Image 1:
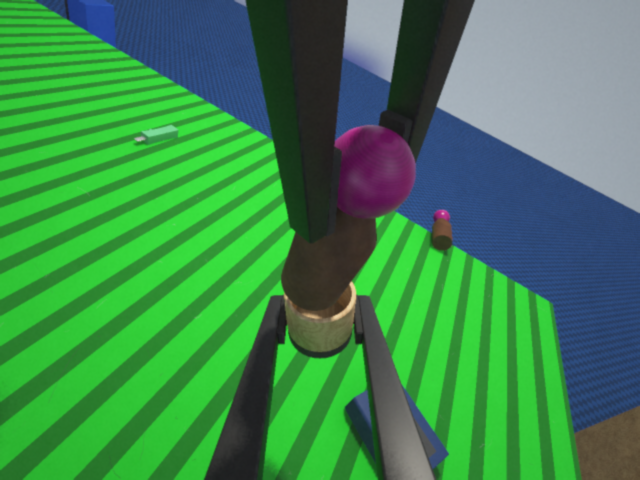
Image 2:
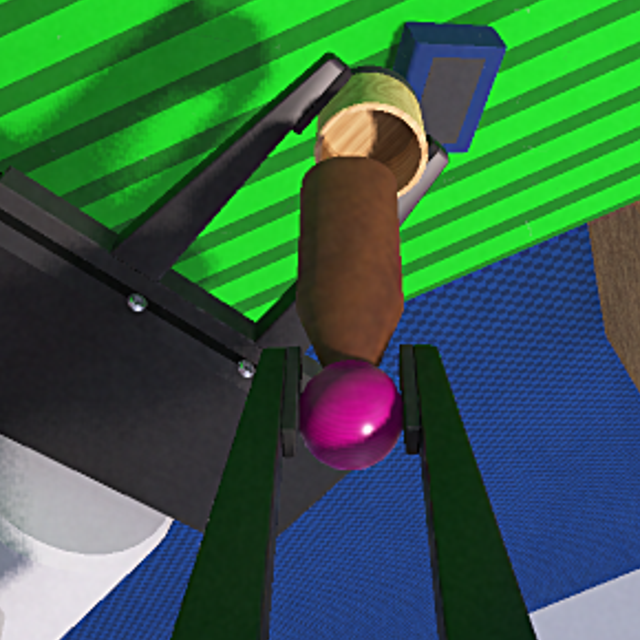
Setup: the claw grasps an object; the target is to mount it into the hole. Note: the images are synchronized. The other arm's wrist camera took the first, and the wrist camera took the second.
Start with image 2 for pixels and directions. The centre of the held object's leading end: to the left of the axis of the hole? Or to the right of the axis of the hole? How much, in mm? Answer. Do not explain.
Left, 5.1 mm
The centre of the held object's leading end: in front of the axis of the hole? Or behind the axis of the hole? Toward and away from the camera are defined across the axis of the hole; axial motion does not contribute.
Behind
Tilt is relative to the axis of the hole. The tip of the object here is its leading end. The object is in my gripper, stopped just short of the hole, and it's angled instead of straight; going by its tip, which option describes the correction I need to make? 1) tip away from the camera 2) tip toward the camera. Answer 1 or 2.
1
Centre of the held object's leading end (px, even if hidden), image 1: (311, 281)
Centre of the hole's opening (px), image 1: (320, 291)
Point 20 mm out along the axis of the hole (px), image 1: (320, 251)
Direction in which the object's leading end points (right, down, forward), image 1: [-0.24, 0.53, 0.81]
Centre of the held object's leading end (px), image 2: (348, 185)
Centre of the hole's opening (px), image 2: (371, 156)
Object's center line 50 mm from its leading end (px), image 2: (350, 405)
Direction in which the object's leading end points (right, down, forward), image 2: [-0.03, -0.80, 0.61]
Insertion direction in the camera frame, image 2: [-0.03, -0.53, 0.85]
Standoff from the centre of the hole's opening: 10.8 mm
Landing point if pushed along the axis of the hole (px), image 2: (349, 162)
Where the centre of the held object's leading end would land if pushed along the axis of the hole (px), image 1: (312, 301)
